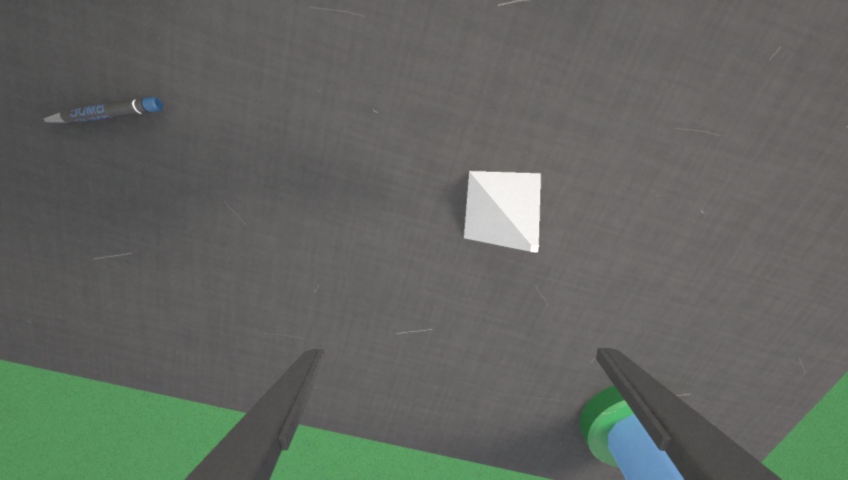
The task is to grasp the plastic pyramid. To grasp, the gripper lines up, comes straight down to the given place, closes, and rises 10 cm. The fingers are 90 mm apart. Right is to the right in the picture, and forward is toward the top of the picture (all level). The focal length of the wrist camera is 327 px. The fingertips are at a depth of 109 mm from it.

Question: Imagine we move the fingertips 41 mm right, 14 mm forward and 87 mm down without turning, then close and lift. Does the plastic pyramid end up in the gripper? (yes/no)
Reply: yes

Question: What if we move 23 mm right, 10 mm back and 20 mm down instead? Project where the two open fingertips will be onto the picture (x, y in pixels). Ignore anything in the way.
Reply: [399, 340] and [626, 339]

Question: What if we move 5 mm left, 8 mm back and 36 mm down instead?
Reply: [340, 313] and [542, 312]
